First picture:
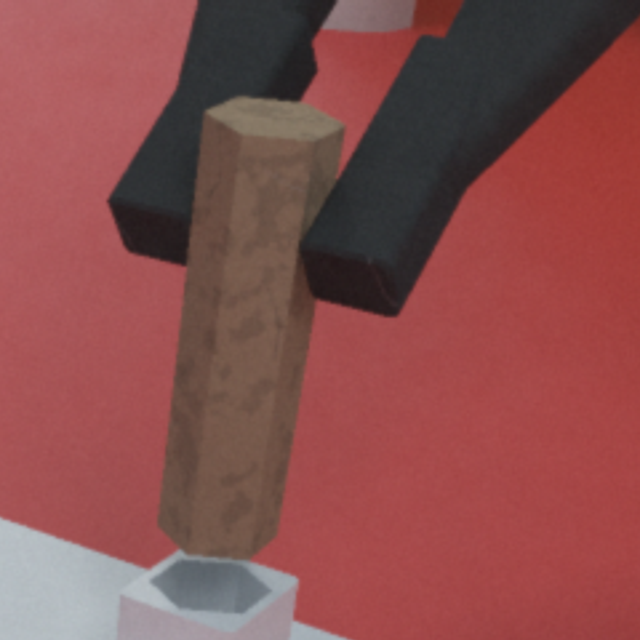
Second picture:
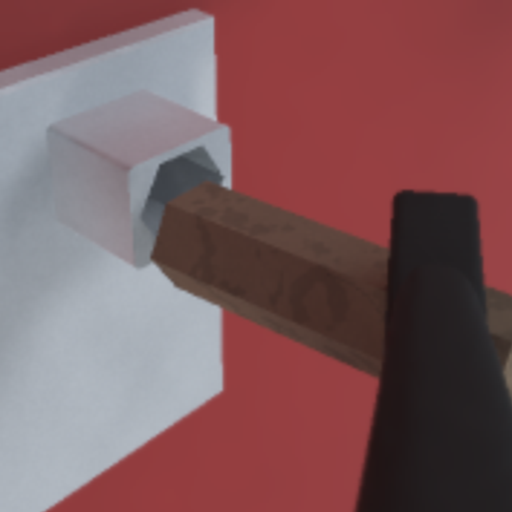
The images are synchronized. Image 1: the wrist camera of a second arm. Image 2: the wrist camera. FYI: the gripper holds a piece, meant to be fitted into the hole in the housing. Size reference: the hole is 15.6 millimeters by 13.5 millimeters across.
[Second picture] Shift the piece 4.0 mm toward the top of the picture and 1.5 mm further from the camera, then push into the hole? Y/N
No. Swing the piece's rear end 5° toward the bottom of the picture, pivoting on its tip. Then make that move, and guide it straight in.
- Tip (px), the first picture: (217, 530)
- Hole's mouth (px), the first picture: (210, 585)
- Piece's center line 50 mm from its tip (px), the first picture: (274, 126)
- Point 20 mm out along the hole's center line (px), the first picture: (227, 436)
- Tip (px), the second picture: (191, 233)
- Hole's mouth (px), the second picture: (183, 196)
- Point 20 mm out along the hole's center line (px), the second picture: (289, 252)
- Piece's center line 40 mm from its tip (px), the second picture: (443, 338)
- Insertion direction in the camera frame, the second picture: [-0.78, -0.36, 0.50]
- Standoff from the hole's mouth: 5.6 mm
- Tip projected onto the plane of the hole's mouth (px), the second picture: (163, 218)
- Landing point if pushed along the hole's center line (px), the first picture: (212, 570)
